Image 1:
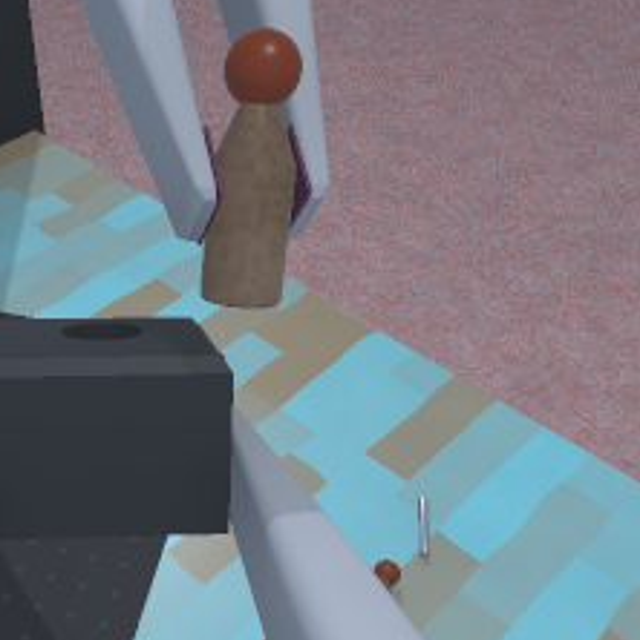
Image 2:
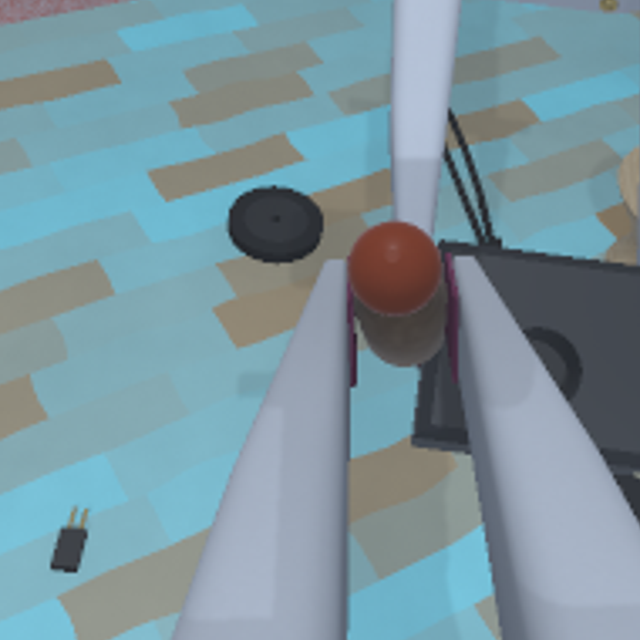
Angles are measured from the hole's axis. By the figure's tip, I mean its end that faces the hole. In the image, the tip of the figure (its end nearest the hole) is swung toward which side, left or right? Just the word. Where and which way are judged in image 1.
left
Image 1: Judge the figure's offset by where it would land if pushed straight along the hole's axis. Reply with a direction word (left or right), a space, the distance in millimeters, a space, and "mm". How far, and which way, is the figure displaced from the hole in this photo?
right 25 mm
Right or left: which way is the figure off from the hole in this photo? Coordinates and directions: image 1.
It's off to the right.
